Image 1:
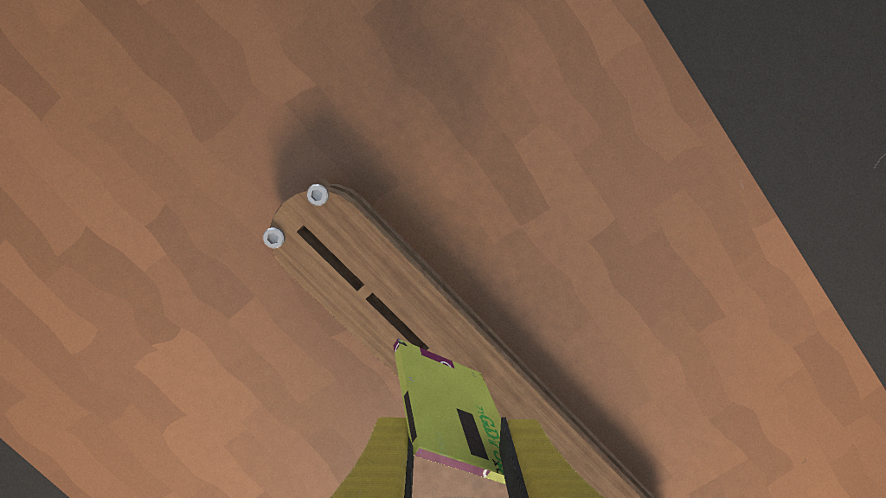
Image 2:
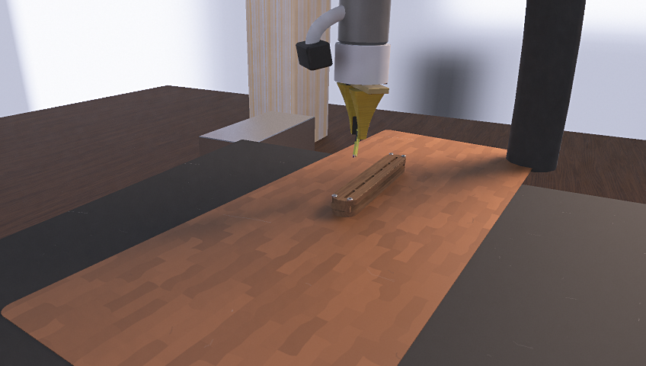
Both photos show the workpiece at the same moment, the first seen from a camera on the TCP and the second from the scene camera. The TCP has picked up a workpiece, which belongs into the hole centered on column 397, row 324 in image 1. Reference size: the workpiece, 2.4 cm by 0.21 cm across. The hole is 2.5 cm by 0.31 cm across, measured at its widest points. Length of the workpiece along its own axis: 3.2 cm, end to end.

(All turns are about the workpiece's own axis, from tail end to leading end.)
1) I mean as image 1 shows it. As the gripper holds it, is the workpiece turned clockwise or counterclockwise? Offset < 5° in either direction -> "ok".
clockwise
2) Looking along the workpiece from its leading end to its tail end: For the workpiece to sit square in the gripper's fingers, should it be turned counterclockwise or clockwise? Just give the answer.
clockwise
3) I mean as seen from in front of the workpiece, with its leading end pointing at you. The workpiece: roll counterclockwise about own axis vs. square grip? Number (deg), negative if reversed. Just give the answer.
31
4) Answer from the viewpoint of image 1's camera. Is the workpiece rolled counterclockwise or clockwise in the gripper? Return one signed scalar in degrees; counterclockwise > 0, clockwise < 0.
-31
